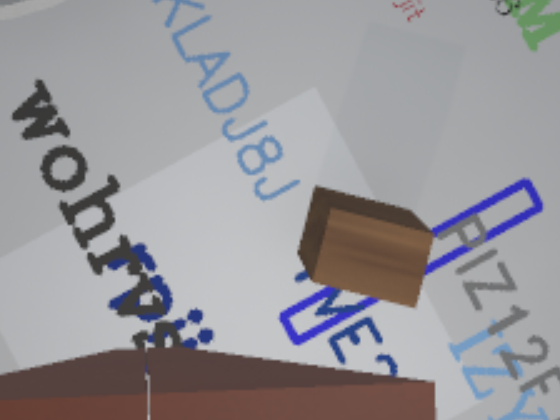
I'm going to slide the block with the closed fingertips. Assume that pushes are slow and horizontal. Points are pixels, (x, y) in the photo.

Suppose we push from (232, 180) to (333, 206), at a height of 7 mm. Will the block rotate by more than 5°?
Yes.
